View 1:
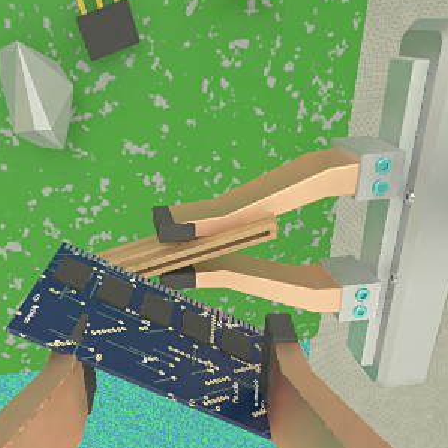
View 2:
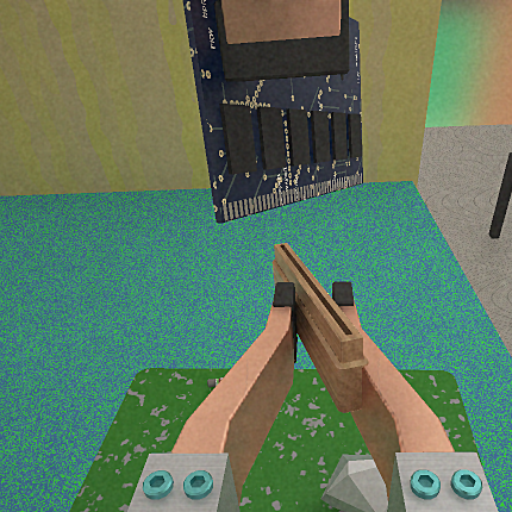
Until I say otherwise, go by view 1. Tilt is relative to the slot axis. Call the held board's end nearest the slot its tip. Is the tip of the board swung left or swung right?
It's swung right.

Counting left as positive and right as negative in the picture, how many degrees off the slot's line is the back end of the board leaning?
5°

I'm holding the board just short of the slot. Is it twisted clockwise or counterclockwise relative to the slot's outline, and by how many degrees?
Clockwise, 43 degrees.

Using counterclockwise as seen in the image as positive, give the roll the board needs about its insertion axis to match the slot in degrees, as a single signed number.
43

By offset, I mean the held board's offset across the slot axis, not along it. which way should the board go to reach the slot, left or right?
left

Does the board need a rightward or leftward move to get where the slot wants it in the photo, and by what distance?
Leftward, 9.1 mm

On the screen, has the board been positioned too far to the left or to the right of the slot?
It has been positioned too far to the right.

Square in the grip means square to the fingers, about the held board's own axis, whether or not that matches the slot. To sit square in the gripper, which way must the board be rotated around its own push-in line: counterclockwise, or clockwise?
It must be rotated counterclockwise, by 24 degrees.

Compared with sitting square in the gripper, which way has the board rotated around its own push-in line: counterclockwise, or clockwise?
It has rotated clockwise, by 24 degrees.

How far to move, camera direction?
3.5 mm away from the camera.

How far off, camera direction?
3.5 mm too close to the camera.
